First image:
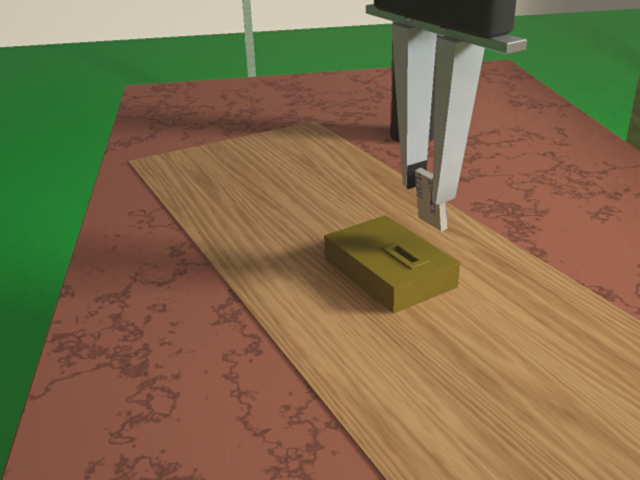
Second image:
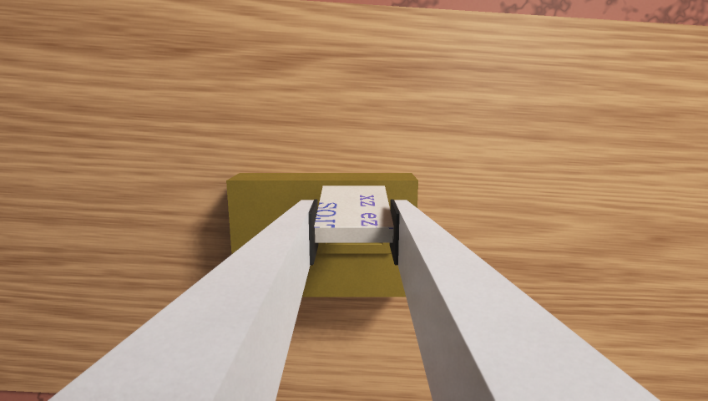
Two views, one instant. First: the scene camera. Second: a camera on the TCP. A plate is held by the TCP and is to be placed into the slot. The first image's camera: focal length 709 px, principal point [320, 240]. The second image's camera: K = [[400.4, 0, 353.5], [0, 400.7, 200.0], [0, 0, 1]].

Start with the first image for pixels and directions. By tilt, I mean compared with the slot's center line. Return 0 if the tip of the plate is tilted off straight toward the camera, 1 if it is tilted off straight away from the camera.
1
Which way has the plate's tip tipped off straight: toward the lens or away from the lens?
Away from the lens, by 5°.
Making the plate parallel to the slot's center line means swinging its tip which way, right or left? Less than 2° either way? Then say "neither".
left
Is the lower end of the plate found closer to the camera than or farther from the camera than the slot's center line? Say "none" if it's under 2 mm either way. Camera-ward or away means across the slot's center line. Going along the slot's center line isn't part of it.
farther
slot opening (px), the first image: [404, 253]
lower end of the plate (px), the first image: [432, 223]
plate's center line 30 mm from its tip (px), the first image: [430, 187]
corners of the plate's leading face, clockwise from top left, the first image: [418, 218], [424, 215], [447, 228], [441, 231]
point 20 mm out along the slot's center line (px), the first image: [405, 229]
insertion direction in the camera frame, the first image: [0.03, 0.87, 0.49]
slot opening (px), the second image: [354, 237]
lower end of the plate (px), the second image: [353, 192]
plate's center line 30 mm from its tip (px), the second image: [353, 222]
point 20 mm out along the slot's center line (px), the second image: [354, 252]
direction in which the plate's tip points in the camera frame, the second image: [0.00, -0.36, 0.93]
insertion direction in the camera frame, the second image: [0.00, -0.23, 0.97]
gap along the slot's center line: 1.68 cm
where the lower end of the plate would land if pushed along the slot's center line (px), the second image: [353, 184]
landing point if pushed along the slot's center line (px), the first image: [431, 243]
